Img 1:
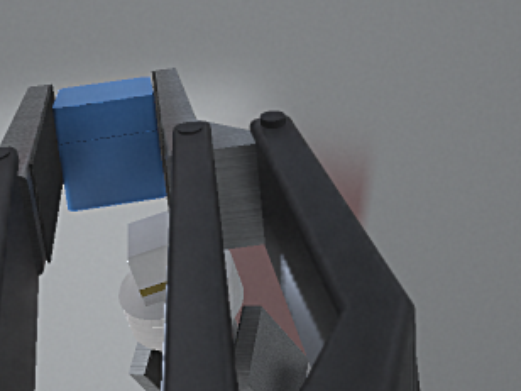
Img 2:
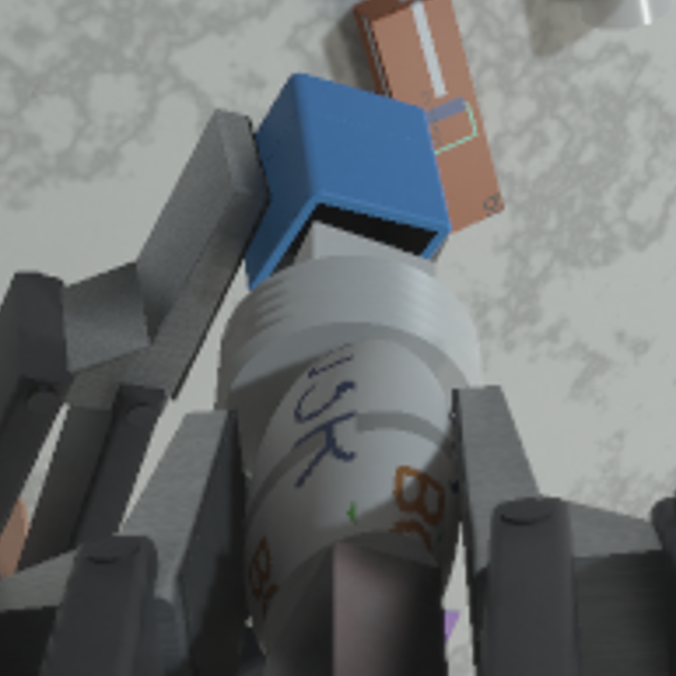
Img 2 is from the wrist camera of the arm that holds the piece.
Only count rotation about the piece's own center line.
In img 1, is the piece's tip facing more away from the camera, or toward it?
Toward

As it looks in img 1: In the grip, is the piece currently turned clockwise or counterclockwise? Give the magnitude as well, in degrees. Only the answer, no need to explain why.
Counterclockwise, 28°

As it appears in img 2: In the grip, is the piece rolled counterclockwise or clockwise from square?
Clockwise

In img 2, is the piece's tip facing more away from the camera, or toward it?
Away
